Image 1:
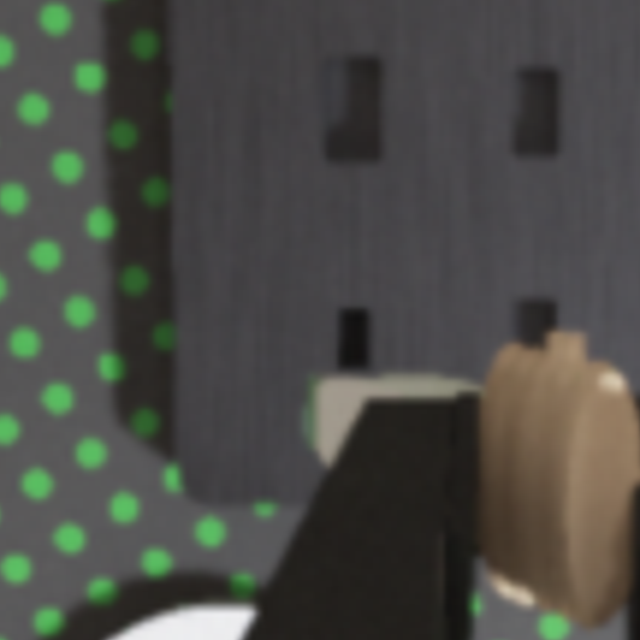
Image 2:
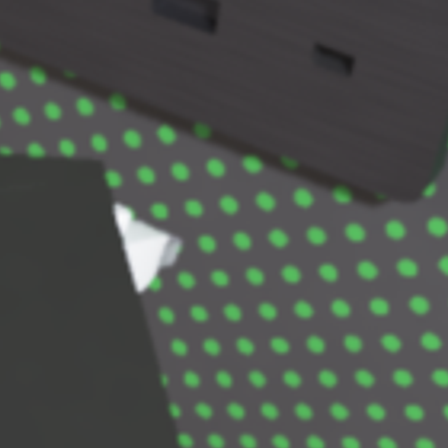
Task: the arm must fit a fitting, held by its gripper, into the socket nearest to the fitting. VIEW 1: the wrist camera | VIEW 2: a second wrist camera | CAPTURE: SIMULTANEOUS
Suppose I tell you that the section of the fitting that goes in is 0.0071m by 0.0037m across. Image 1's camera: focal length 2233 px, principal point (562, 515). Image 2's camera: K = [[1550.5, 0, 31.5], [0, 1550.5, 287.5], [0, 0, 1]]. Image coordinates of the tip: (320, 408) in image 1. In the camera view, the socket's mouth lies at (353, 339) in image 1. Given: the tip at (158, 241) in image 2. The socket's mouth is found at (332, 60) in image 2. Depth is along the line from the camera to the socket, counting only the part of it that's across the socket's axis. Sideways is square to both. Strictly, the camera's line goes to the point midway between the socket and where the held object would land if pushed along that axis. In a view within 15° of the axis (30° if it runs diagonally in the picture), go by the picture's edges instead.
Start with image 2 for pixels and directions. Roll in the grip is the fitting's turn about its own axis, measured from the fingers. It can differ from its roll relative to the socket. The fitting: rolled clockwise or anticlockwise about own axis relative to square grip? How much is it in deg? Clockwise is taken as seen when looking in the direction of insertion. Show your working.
Across its tip, its midline runs from (155, 250) to (161, 231)
Square in the fingers, that would run from (155, 250) to (161, 232)
So it's rolled about 0°
Final answer: 0 deg
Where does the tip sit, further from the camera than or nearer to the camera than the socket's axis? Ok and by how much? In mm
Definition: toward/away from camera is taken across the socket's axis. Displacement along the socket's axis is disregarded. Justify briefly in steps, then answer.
Tip at (158, 241), socket at (332, 60)
Gap along the axis ≈ 64.4 mm
Pushed straight in, it lands at (338, 46)
Its miss has a component of 14.3 px nearer to the camera
Scale that way ≈ 5.07 px/mm
Offset = 14.3 / 5.07 = 2.8 mm
Final answer: 2.8 mm nearer
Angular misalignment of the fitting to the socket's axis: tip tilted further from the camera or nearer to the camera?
further
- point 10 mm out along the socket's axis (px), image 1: (345, 347)
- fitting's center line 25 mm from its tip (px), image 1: (426, 442)
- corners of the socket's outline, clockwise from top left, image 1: (336, 309), (370, 309), (370, 370), (336, 369)
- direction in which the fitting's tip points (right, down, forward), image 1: [-0.46, -0.16, 0.88]
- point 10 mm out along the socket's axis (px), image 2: (308, 86)
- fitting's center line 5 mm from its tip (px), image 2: (145, 244)
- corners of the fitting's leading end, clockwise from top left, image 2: (144, 224), (179, 239), (172, 258), (137, 243)
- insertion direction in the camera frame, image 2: [0.52, -0.53, 0.67]
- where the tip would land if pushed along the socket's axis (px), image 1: (376, 344)
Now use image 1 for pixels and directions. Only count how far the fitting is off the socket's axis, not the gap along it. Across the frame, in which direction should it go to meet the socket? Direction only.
left
